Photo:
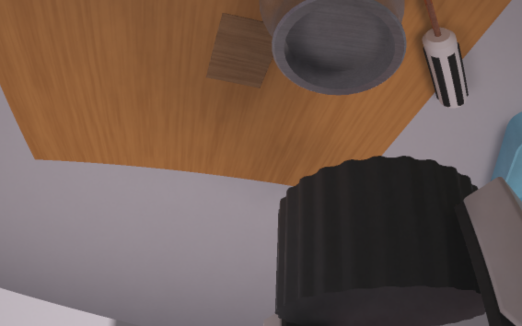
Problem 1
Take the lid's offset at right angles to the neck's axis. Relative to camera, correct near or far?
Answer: Near
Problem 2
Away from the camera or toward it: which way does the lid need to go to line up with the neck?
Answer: toward
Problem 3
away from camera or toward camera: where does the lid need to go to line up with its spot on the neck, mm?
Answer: toward camera, 5.8 mm
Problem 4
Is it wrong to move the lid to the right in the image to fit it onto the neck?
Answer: Yes
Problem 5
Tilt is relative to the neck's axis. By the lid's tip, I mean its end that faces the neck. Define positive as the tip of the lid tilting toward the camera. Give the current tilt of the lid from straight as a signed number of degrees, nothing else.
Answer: 2
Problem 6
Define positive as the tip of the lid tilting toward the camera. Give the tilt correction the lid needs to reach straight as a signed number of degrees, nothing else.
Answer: -2
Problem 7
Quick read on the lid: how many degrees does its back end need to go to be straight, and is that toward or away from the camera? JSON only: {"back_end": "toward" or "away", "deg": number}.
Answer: {"back_end": "toward", "deg": 2}
